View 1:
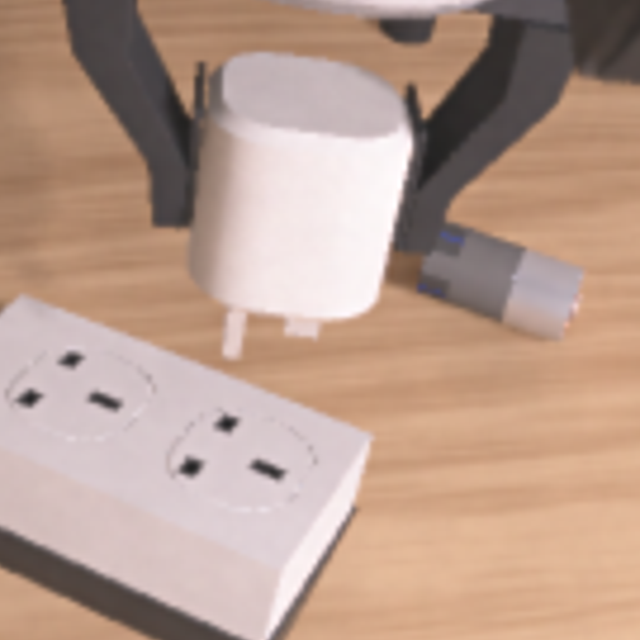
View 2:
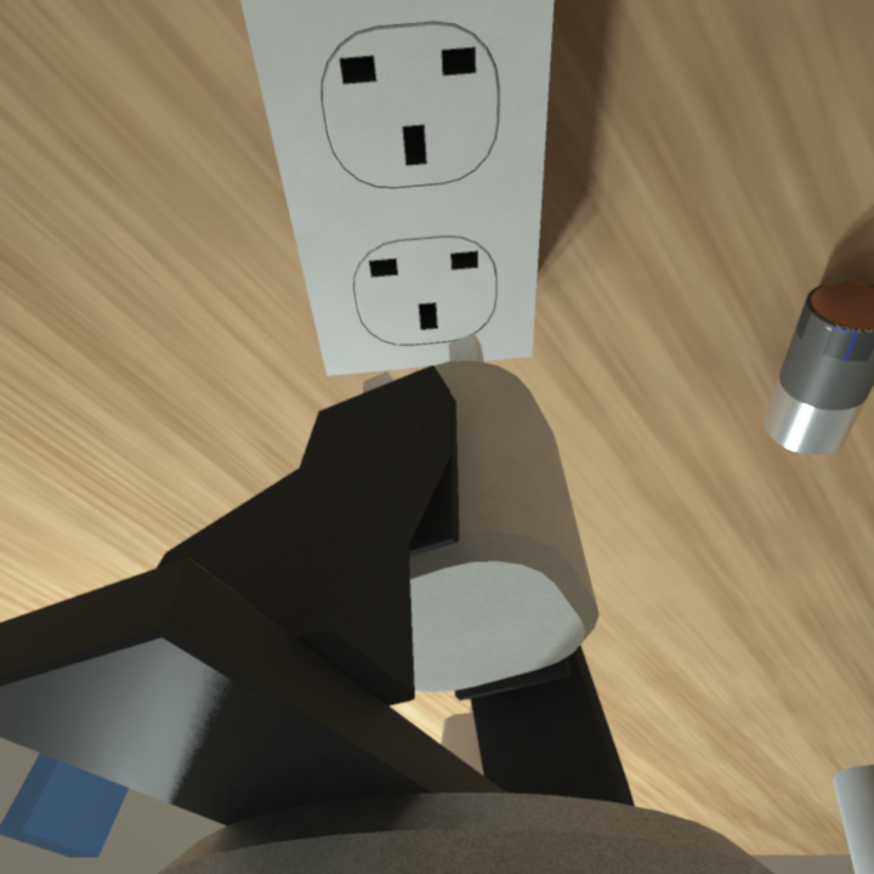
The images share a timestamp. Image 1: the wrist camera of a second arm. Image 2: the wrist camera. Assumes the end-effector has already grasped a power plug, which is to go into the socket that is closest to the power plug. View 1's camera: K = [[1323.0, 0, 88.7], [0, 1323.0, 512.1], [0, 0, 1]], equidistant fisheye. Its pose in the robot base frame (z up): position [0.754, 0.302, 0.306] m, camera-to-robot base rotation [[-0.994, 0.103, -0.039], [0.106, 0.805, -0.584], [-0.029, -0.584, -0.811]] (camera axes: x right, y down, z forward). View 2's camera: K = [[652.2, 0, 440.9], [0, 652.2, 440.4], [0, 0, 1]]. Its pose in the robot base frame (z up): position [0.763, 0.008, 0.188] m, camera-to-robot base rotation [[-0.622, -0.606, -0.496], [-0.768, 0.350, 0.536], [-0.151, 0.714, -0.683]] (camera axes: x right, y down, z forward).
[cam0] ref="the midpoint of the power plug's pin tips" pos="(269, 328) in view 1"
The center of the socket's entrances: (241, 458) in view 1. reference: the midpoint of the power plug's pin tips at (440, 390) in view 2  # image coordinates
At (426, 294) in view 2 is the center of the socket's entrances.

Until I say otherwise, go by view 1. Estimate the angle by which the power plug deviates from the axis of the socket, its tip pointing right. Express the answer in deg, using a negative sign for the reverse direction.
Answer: 1
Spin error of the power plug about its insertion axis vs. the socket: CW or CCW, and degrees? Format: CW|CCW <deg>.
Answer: CCW 24
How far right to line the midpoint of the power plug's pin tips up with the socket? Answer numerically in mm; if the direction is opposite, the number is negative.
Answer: -0.1
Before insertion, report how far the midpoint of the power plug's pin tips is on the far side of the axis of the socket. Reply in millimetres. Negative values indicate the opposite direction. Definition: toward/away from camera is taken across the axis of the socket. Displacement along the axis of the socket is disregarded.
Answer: 0.4
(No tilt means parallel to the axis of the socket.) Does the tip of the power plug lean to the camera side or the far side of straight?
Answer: It leans to the far side, by 2°.
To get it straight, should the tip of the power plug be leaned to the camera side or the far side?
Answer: Lean it 2° to the camera side.
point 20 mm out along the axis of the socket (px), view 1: (254, 398)
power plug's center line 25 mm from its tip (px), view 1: (285, 241)
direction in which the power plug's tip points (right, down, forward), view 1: [-0.07, 0.72, 0.69]
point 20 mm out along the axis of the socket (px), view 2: (431, 337)
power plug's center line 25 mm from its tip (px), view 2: (446, 467)
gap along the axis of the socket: 41.0 mm
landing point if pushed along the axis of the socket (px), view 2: (427, 294)
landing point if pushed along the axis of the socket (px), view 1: (242, 457)
